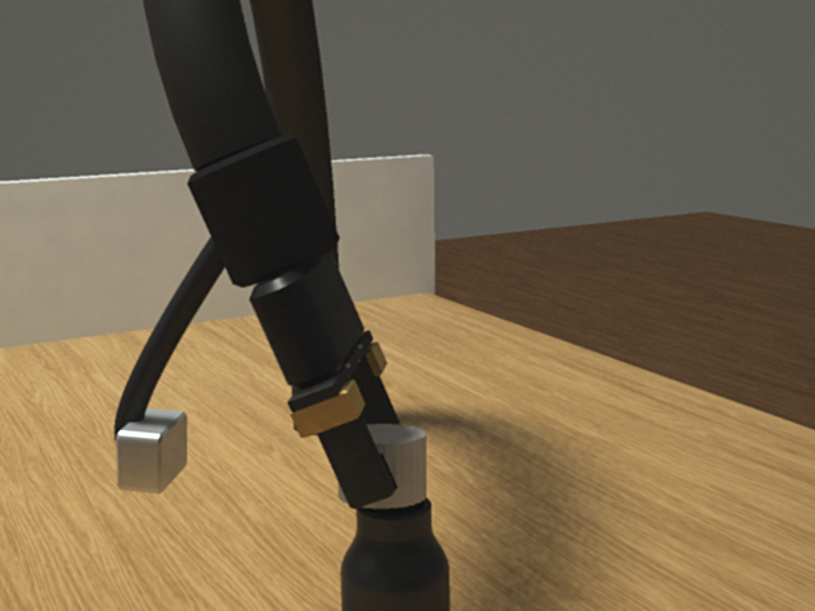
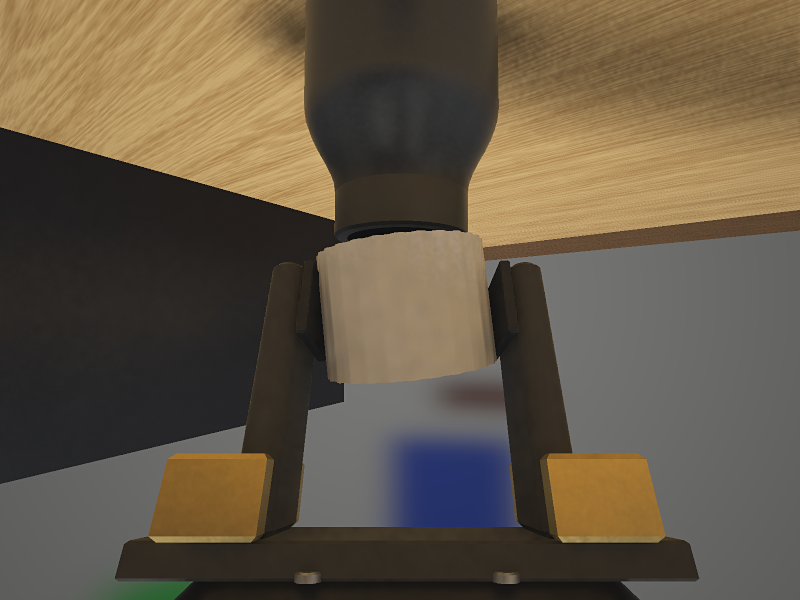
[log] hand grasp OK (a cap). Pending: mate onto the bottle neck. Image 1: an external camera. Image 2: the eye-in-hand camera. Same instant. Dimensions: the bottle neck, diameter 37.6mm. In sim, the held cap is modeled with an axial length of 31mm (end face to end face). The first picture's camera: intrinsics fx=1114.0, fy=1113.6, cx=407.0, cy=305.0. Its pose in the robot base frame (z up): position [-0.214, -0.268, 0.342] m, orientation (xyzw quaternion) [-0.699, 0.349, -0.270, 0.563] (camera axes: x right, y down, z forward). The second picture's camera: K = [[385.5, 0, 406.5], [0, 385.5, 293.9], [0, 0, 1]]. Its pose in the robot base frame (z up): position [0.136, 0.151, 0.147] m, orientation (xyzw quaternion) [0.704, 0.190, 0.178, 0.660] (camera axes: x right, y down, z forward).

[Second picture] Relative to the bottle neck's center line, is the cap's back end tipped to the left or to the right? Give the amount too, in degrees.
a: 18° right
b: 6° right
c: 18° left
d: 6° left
b
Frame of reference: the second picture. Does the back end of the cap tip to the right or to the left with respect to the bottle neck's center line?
Right
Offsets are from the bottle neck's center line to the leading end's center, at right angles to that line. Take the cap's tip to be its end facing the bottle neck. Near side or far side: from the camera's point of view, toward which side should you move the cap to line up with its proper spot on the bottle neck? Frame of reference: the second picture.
Far side
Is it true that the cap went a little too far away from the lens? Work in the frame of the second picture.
No
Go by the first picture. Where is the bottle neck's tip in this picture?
[393, 503]
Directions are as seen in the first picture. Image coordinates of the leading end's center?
[382, 495]
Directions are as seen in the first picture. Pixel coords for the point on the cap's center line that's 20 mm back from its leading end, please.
[382, 456]
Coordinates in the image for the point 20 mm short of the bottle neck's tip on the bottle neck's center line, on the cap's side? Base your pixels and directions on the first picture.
[393, 465]
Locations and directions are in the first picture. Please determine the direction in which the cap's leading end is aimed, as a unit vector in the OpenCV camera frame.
[0.00, 0.99, 0.11]
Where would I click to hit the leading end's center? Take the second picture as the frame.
[399, 250]
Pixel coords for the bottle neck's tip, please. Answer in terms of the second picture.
[401, 239]
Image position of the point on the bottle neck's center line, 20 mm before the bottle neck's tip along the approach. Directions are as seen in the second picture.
[401, 310]
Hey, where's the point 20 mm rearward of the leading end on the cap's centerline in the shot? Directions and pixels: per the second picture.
[407, 324]
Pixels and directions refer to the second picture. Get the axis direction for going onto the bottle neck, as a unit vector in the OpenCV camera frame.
[0.00, -1.00, 0.06]
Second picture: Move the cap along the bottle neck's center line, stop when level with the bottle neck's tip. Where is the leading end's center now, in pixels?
[399, 235]
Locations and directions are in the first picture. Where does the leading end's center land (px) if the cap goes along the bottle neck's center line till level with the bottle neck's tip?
[382, 503]
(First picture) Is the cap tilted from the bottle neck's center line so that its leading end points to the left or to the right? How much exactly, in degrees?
1° left
